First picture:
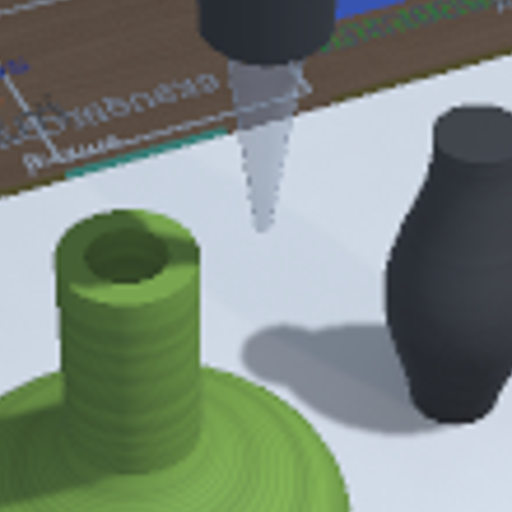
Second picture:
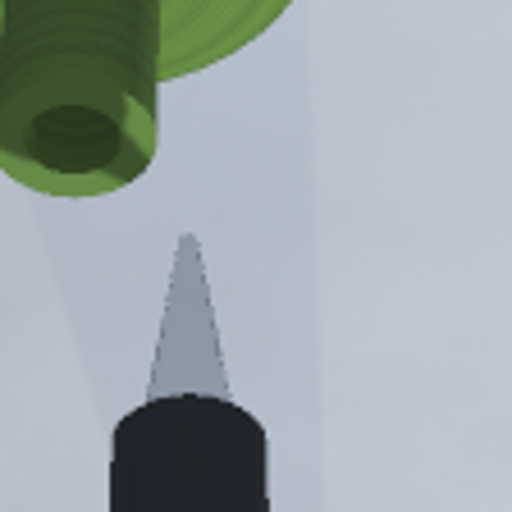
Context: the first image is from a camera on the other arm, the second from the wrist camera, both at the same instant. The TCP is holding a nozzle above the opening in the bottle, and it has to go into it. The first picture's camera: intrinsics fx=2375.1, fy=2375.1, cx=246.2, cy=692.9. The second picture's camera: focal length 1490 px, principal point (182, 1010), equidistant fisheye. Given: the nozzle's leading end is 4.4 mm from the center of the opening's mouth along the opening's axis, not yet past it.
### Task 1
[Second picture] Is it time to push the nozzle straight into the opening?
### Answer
Not yet. Shift the nozzle 11.2 mm left and 9.2 mm closer to the camera. Then slide it straight in.
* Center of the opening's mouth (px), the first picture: (127, 256)
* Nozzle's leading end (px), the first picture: (262, 226)
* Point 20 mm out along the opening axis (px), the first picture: (121, 101)
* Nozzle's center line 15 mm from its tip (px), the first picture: (264, 109)
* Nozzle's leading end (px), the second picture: (188, 240)
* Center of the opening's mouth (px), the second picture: (72, 140)
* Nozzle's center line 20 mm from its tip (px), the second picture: (188, 396)
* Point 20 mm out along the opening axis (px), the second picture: (63, 291)
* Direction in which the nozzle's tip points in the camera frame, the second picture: [0.00, -0.97, 0.25]
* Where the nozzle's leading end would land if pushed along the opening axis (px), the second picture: (188, 209)
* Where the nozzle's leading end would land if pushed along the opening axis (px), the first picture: (262, 258)
